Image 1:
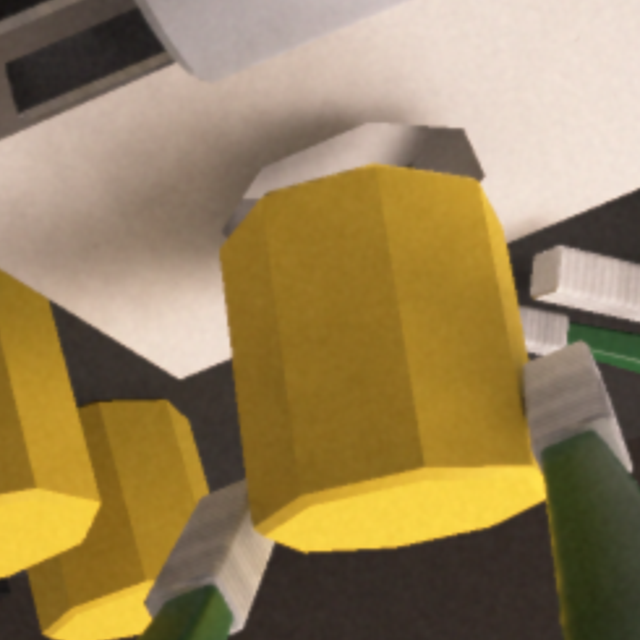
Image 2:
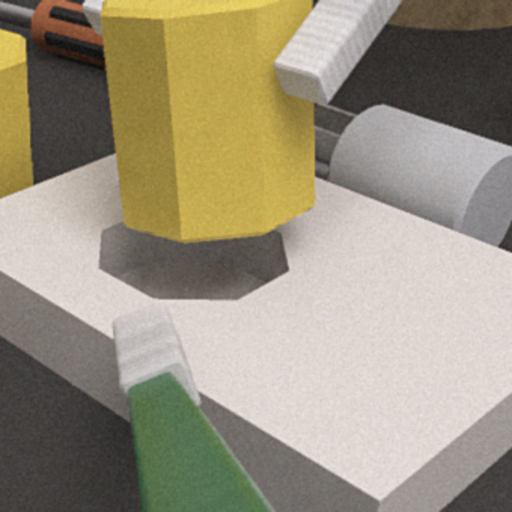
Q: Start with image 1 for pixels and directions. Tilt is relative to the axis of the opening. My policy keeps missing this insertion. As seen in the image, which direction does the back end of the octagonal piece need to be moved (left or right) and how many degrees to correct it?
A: Right, 10 degrees

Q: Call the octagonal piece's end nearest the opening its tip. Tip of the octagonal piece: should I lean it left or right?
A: Left.

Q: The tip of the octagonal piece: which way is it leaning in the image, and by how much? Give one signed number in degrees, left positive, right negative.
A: -10°

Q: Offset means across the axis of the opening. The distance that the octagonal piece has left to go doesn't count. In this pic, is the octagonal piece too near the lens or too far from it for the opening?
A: Too near
